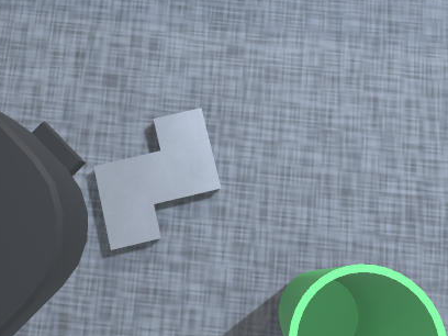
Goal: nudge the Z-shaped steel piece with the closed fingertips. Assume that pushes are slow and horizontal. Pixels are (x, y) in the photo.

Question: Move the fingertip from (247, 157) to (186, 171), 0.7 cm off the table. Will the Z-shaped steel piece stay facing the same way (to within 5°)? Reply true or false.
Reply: true
